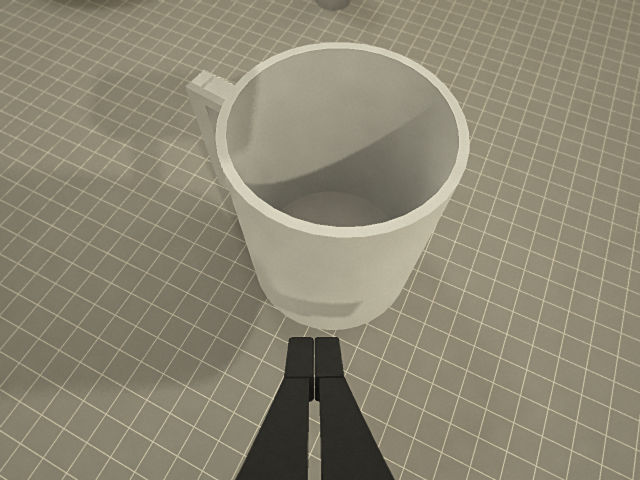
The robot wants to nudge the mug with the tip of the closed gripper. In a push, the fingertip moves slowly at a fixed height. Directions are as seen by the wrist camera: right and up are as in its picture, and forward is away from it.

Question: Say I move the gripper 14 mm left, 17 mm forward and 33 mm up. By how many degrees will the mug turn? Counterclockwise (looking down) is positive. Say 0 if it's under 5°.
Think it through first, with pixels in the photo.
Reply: The push goes from [314, 348] to [281, 260].
In the photo, it goes mostly up.
The center of mass is at [324, 208]. Projected to the push's height, it's at [324, 200].
The push's line passes left of the center of mass.
Pushing up, left of the center of mass, turns it clockwise.
Answer: -10
